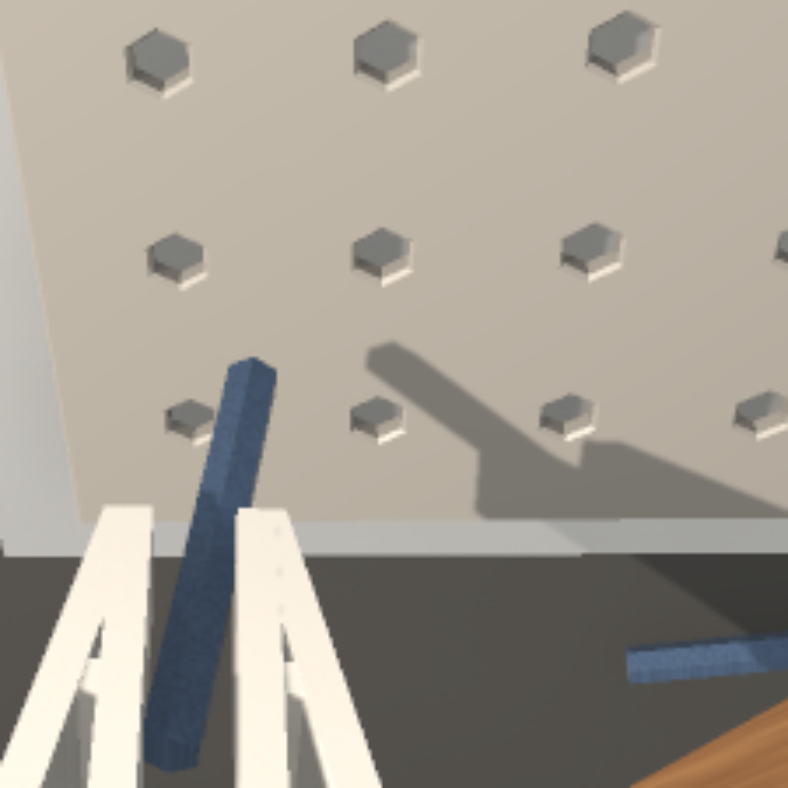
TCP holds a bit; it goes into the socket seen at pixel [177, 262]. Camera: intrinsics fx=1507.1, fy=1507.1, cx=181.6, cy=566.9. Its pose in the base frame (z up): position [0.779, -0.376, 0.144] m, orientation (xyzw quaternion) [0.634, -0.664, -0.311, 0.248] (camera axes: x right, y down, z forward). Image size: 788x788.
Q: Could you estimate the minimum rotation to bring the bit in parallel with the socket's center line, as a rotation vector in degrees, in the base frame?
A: [6, 0, 0]

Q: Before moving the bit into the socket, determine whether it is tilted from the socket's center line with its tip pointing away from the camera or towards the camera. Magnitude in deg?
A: towards, 1°

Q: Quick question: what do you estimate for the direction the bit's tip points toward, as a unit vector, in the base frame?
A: [0.00, -0.11, -0.99]

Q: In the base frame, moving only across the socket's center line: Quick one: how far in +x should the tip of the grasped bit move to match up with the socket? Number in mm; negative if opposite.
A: 2.1

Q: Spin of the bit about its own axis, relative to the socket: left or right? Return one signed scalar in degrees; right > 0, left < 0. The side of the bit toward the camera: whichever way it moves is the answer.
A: 5

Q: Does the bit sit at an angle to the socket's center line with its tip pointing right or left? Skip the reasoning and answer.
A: right
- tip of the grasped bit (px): [253, 375]
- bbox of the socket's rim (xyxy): [151, 238, 204, 285]
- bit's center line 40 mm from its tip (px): [182, 691]
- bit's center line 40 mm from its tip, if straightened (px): [236, 695]
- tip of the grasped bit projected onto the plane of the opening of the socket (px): [258, 276]
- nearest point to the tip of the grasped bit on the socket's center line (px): [166, 360]
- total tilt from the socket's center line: 6°
